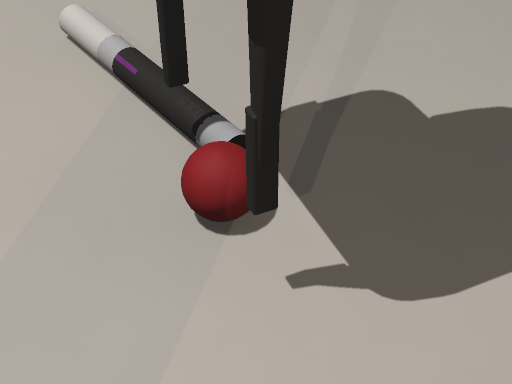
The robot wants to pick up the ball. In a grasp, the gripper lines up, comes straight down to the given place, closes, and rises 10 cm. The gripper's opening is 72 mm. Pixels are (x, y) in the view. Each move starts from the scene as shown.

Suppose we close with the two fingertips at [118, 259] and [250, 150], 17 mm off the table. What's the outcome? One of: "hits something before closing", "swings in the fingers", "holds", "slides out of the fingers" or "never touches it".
holds

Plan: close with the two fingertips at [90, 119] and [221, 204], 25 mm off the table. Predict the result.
The fingers miss it, and close on air.

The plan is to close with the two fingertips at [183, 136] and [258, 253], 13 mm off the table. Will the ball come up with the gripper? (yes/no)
yes
